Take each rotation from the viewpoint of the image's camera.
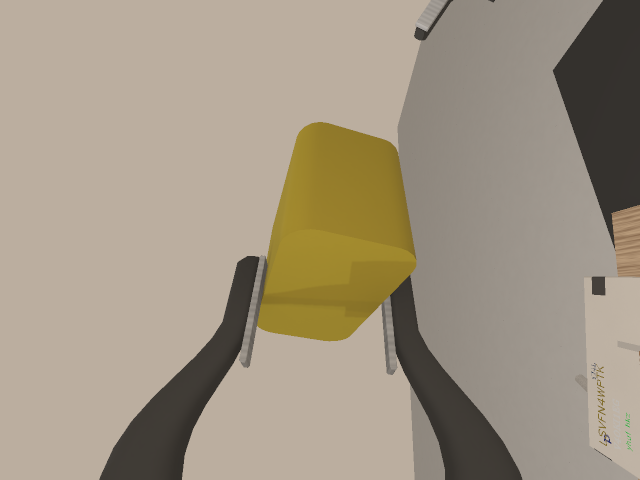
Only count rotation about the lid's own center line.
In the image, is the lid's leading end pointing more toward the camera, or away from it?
Away
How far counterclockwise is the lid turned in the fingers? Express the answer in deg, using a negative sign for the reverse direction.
-16.3
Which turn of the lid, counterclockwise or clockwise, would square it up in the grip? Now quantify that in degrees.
Counterclockwise, 16.3°
